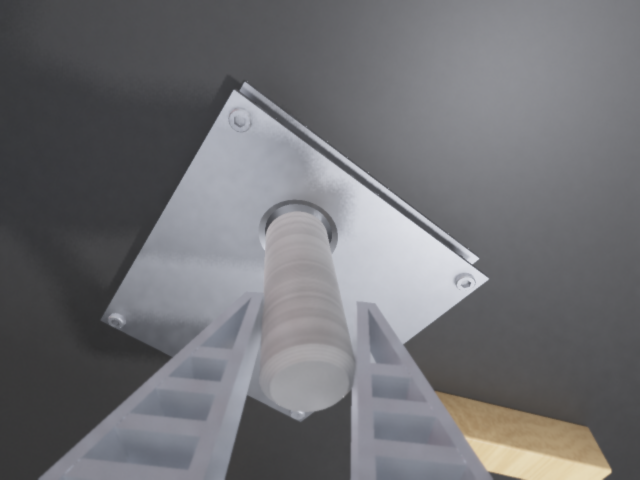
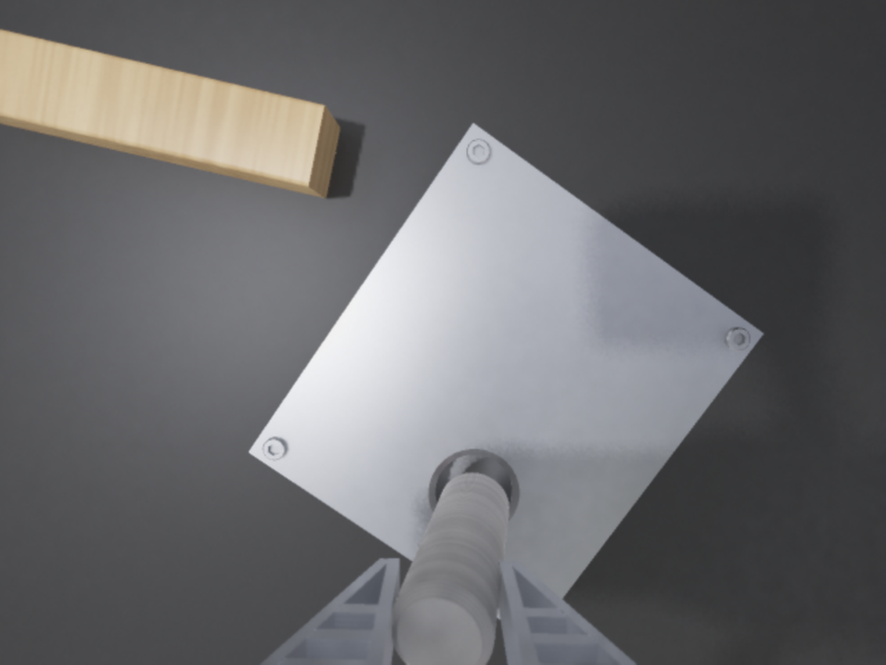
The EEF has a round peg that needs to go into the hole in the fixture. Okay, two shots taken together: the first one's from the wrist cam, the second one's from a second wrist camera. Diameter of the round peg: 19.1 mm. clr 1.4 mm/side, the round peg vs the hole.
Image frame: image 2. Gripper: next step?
Tilt the round peg's back end 10° to the right, pivoting on its tip. Shift the round peg 1.7 mm nearer to the camera. Then push it straight in.
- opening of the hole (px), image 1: (297, 235)
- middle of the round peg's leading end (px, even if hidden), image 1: (296, 235)
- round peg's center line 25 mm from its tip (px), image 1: (300, 285)
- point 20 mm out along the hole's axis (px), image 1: (288, 273)
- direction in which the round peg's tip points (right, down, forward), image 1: [-0.10, -0.52, 0.85]
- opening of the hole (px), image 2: (474, 493)
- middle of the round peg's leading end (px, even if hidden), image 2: (475, 503)
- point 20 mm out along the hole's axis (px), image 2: (479, 526)
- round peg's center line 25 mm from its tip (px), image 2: (462, 549)
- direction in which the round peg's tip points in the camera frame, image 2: [0.18, -0.10, 0.98]
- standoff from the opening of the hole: 2.6 mm
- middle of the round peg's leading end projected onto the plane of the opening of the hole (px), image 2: (474, 499)
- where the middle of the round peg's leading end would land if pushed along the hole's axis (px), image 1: (297, 231)

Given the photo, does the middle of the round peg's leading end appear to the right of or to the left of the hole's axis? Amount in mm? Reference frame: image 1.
left, 0.5 mm
